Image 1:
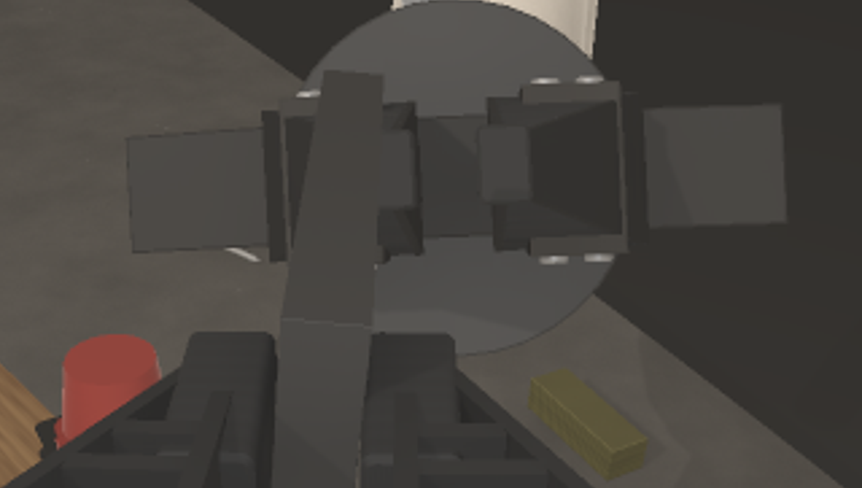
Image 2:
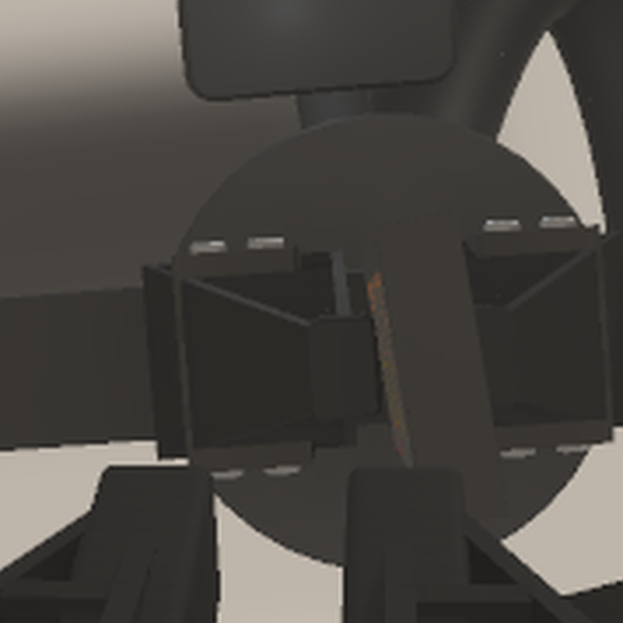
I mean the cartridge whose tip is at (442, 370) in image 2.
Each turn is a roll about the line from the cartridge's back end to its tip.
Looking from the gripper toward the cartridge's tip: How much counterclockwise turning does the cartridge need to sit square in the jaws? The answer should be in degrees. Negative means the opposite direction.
+5.8

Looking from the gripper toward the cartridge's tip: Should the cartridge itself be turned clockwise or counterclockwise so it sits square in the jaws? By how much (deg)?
counterclockwise, 5.8°

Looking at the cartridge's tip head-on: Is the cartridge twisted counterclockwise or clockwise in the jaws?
counterclockwise

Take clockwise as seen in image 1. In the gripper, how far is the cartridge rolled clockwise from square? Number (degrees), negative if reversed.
+5.8
